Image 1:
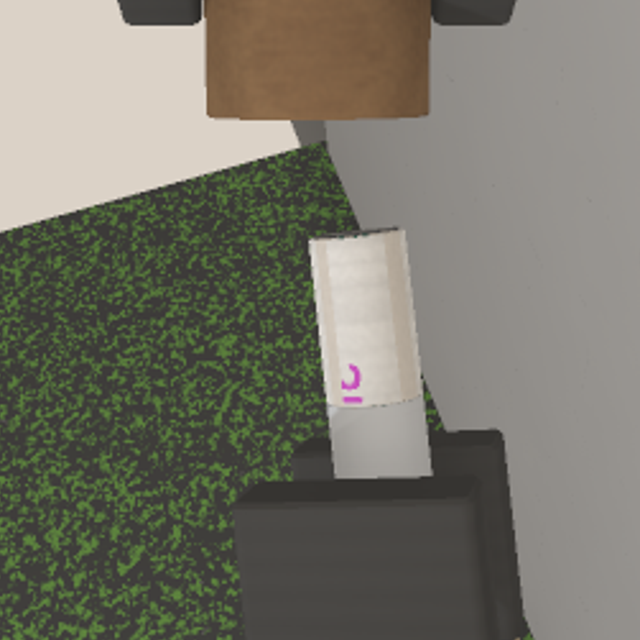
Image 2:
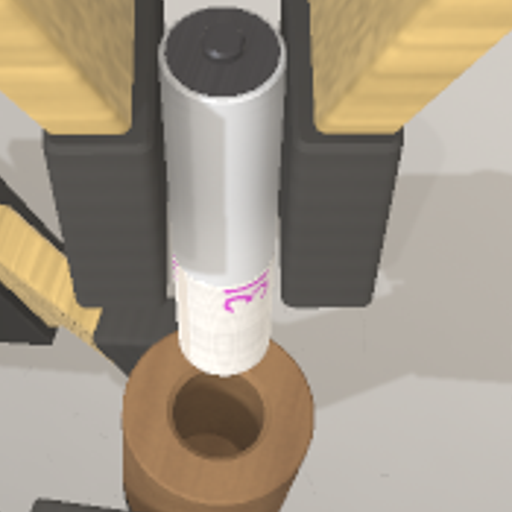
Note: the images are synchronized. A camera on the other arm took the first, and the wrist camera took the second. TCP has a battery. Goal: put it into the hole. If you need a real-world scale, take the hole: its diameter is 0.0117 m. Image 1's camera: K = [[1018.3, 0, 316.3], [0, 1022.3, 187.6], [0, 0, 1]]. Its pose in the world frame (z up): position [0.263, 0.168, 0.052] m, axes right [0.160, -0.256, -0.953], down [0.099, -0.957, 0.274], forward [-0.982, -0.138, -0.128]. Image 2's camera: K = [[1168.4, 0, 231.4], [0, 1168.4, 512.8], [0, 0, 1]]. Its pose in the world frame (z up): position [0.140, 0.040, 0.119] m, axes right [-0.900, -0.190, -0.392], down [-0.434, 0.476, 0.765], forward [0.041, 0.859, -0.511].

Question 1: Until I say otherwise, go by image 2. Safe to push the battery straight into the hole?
Not yet. Tilt the battery's rear end 6° right and 7° closer to the camera, pivoting on its tip. Shift the battery 1 mm right and 4 mm closer to the camera. Then push it straight in.

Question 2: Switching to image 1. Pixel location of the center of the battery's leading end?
[356, 231]

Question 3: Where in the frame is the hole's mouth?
[318, 116]

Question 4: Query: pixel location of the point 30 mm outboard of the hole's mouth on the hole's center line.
[320, 385]

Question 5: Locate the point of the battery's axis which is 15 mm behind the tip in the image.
[371, 369]

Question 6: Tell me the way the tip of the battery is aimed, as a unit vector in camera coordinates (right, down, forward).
[-0.11, -0.99, 0.01]

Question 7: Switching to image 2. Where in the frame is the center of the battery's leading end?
[224, 337]

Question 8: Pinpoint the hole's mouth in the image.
[219, 410]

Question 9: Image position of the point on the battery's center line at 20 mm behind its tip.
[223, 231]

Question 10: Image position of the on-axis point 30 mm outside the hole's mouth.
[241, 305]

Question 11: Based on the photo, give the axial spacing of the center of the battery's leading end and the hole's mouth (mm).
13

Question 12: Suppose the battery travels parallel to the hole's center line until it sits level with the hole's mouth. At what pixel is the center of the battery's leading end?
[216, 378]

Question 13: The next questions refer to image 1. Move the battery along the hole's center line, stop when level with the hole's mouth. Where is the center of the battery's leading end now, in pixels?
[355, 116]
